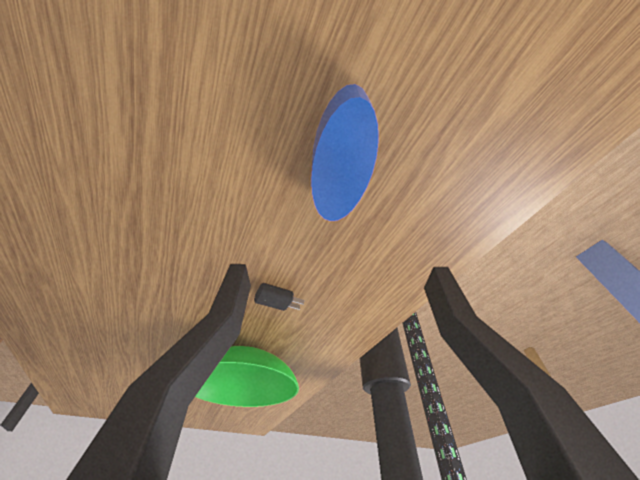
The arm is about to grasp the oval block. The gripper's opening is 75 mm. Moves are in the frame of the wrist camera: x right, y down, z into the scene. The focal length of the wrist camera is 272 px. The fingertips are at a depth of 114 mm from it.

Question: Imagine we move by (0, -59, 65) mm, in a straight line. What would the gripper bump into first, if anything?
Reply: Nothing

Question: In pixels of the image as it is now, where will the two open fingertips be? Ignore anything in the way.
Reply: (274, 172) and (388, 174)

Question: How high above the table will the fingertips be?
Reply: 48 mm
